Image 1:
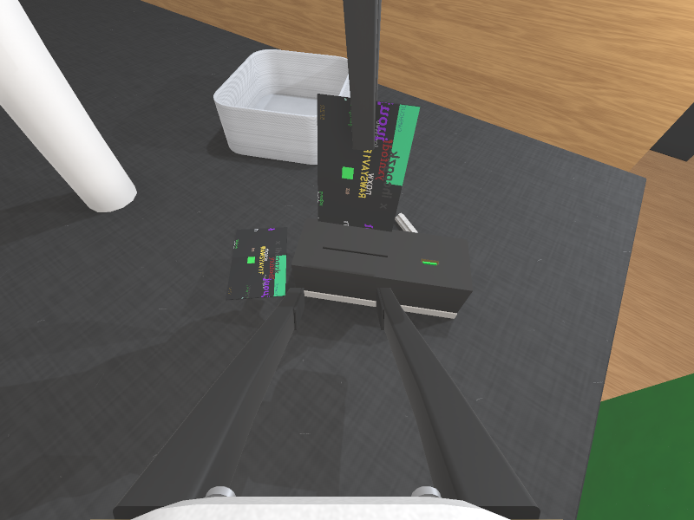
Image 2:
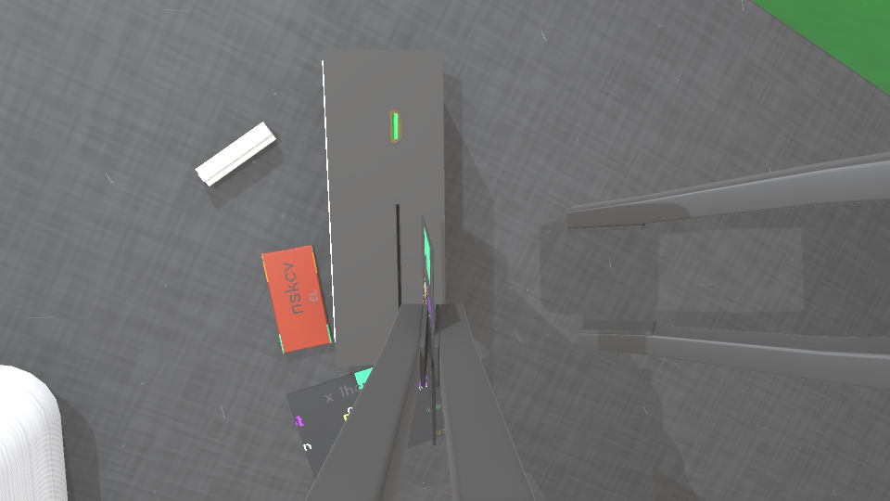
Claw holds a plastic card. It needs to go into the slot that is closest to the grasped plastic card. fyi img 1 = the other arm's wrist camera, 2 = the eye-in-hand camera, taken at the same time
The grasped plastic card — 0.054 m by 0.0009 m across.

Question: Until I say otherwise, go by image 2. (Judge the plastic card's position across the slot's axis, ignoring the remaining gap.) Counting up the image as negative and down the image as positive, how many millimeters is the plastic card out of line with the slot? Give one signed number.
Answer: +0.8 mm
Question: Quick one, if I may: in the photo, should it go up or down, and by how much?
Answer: Up, 0.8 mm
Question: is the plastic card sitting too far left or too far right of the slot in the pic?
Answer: too far right
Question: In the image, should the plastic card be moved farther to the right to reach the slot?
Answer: No
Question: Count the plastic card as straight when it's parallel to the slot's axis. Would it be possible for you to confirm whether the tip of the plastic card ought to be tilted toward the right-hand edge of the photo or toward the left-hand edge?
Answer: It ought to be tilted toward the left-hand edge.
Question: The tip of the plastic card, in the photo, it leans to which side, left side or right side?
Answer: right
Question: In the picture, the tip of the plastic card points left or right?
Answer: right
